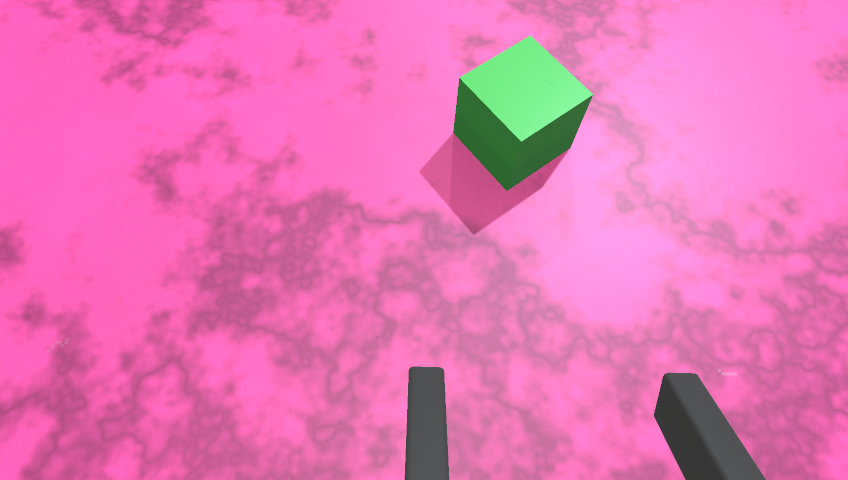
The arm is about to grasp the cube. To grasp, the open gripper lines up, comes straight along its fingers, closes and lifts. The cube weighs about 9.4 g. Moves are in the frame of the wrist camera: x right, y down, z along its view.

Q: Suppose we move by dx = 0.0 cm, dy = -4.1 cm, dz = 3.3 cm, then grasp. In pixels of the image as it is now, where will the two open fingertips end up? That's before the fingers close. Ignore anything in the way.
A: (440, 171) and (604, 176)

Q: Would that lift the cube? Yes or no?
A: No
